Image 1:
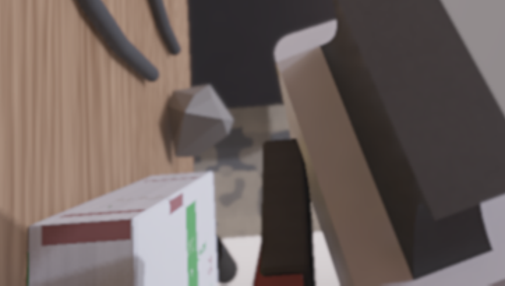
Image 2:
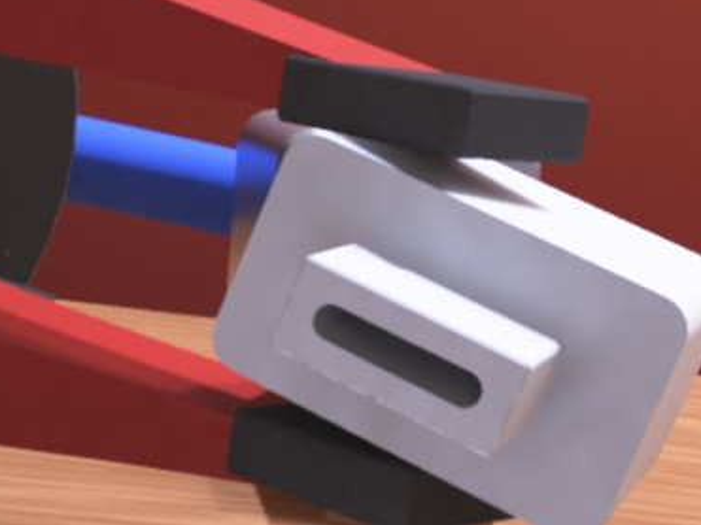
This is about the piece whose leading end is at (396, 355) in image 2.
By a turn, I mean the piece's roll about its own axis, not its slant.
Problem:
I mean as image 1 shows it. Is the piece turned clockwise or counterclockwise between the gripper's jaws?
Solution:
counterclockwise
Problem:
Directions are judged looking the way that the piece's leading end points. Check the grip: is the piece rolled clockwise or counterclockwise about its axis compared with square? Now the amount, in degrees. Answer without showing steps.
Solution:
counterclockwise, 15°
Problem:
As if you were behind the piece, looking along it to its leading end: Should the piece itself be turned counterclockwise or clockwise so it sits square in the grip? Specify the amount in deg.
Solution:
clockwise, 15°
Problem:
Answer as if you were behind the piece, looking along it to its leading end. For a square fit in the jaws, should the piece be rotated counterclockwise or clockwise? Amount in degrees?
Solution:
clockwise, 15°
